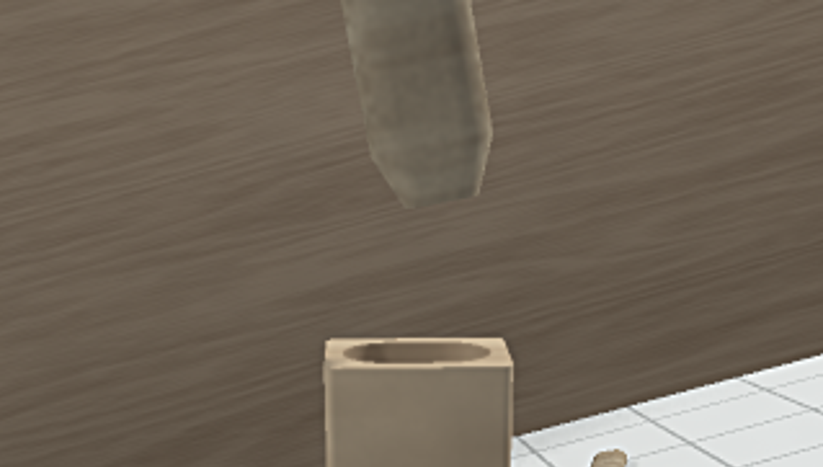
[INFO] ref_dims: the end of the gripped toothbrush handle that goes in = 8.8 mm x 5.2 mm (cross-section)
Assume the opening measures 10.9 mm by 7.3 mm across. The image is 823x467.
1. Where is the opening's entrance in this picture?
(416, 352)
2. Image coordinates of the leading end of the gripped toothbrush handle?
(442, 202)
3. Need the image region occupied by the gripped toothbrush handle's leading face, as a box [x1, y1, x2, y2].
[406, 194, 478, 209]
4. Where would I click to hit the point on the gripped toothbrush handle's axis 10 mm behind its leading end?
(415, 57)
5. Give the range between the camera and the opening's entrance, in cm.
11.5 cm
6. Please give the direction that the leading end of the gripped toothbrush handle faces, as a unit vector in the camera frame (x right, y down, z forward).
[0.19, 0.94, 0.28]
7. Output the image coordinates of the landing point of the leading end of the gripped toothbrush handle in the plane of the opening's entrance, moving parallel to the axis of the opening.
(442, 346)
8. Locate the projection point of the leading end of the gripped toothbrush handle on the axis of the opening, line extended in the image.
(416, 205)
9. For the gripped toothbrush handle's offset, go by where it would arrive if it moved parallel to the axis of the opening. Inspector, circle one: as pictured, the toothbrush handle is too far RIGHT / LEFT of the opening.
Right
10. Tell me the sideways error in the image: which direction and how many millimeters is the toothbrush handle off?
Right, 1.9 mm
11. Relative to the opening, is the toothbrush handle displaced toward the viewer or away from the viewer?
Away from the viewer
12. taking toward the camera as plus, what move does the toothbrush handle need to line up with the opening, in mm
+1.9 mm
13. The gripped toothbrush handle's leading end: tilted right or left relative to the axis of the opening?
right
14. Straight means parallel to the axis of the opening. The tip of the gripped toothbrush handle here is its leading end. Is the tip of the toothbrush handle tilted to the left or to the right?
The tip is tilted to the right.
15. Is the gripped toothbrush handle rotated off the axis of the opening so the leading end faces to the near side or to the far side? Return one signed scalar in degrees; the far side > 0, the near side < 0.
-5
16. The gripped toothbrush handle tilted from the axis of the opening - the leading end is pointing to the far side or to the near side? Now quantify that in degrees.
5 degrees to the near side
